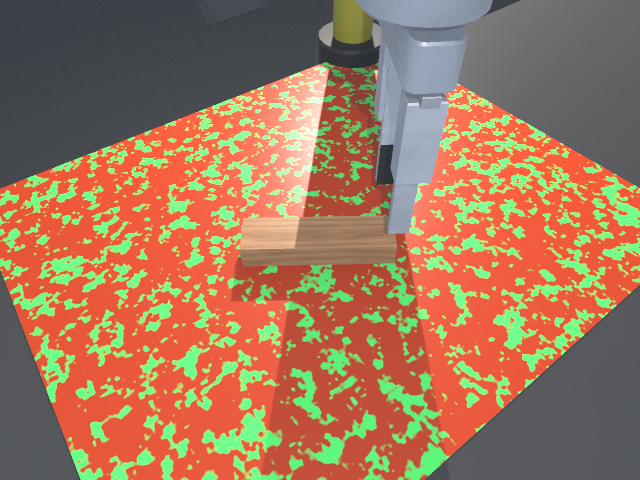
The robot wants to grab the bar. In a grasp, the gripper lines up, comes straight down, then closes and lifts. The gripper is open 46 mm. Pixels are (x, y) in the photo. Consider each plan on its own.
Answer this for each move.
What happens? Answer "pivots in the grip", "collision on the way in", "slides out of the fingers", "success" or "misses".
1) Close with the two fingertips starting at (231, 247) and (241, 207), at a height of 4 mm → misses
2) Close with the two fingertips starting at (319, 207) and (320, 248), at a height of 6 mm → collision on the way in
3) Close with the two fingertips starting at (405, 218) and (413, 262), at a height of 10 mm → misses
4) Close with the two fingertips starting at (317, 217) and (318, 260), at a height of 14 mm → success
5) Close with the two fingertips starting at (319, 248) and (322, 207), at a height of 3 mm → collision on the way in
